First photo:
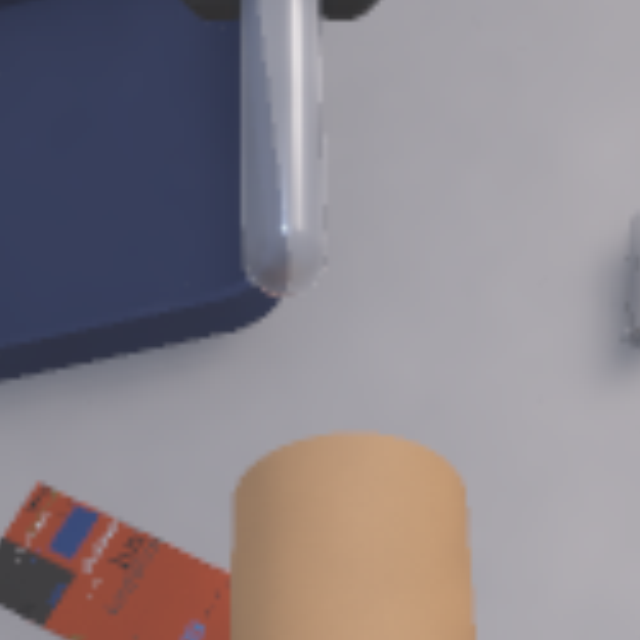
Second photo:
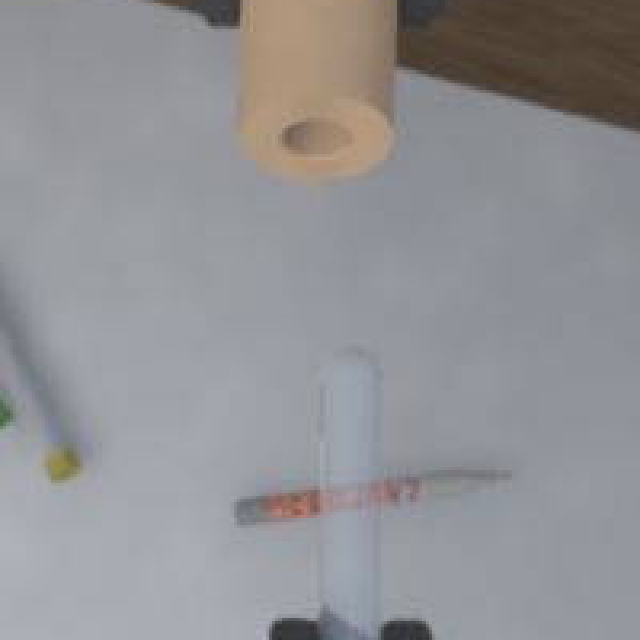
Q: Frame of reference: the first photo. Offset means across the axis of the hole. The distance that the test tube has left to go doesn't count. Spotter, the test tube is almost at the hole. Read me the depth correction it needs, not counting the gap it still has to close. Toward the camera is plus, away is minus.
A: +2.1 mm
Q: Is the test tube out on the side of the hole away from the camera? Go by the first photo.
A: Yes
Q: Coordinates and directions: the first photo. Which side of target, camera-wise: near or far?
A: Far.
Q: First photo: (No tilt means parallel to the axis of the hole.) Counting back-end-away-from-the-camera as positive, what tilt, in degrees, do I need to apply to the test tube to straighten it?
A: 6 degrees
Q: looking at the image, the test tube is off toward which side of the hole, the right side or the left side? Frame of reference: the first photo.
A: the left side
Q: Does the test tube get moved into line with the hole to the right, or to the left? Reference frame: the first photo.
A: right
